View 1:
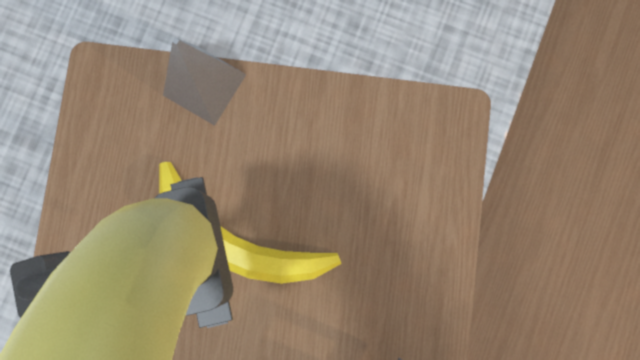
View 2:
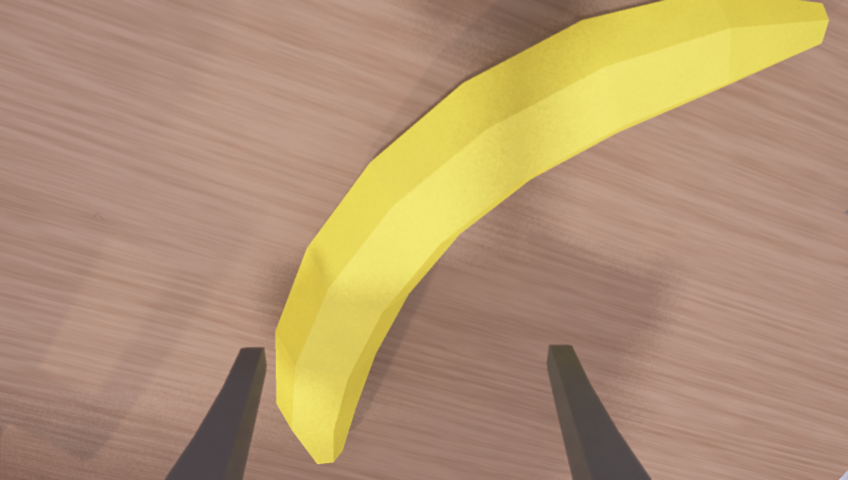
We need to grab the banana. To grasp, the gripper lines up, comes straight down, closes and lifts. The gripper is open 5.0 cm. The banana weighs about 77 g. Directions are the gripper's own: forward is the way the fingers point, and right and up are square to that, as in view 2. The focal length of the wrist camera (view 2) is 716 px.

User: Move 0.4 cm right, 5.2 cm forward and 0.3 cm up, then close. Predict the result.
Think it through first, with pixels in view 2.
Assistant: Open fingertips: [319, 201] and [529, 200]
Their height above the table: 1.5 cm
Way in: clear.
The fingers overlap it by 1.0 cm from their tips.
They meet a corner or a slope.
That's too steep for friction to hold.
Answer: It slips out of the fingers as they lift.
